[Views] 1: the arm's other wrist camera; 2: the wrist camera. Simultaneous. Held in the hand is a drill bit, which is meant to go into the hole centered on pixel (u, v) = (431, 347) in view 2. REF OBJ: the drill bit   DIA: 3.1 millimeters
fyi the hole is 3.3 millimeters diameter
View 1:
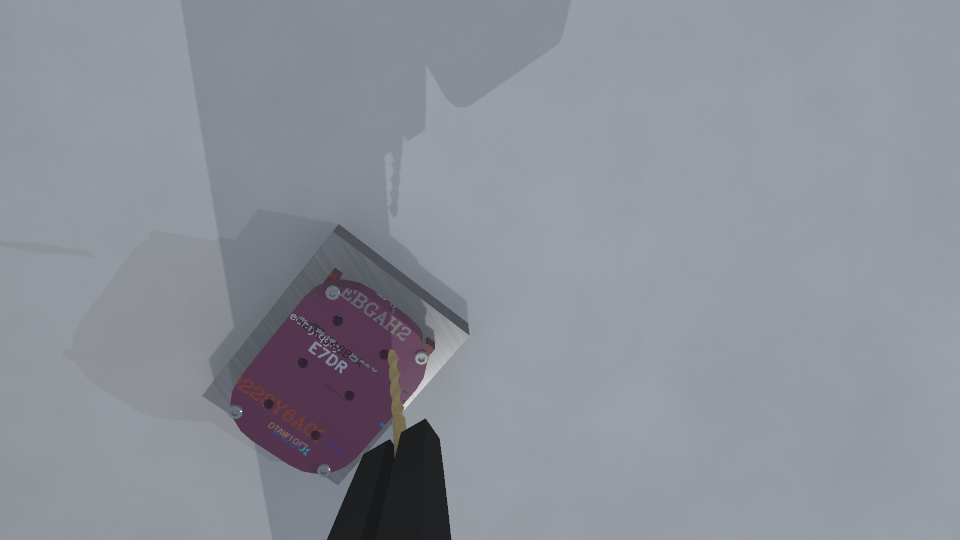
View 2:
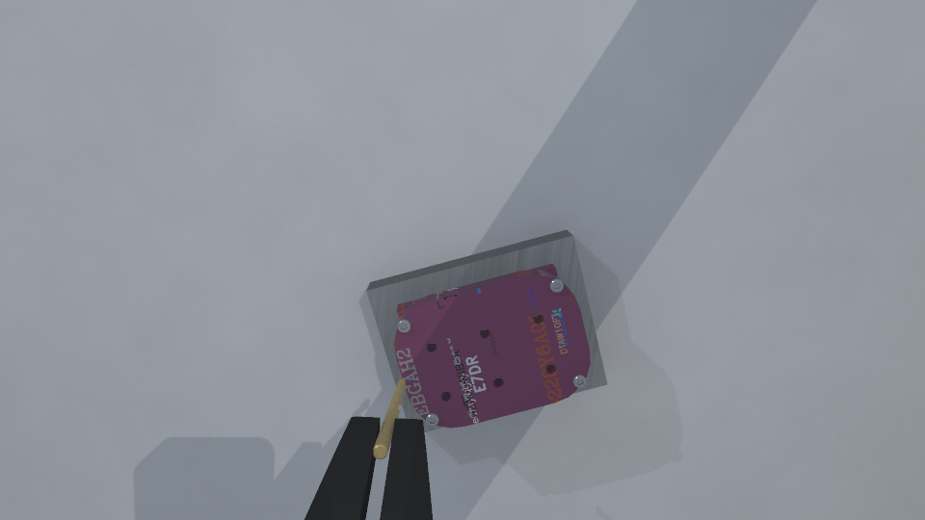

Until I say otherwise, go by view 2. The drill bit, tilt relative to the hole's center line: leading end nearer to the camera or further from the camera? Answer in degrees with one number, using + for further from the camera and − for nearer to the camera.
+9
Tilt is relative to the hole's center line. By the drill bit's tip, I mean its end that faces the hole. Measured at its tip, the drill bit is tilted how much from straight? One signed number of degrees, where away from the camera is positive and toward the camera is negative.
+9°
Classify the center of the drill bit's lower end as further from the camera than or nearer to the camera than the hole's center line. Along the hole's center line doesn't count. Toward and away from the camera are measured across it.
further
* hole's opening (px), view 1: (384, 354)
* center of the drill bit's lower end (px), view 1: (393, 353)
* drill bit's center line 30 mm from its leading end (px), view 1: (398, 418)
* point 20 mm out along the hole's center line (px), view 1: (377, 383)
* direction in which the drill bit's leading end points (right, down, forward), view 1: [-0.17, -0.38, 0.91]
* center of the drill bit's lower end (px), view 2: (403, 383)
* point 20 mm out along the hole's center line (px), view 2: (430, 372)
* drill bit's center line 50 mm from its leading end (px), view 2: (382, 443)
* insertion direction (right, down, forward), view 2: [-0.03, -0.22, 0.98]
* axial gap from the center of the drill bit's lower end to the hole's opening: 18.0 mm
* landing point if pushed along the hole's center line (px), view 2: (406, 359)
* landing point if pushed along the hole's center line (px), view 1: (397, 329)
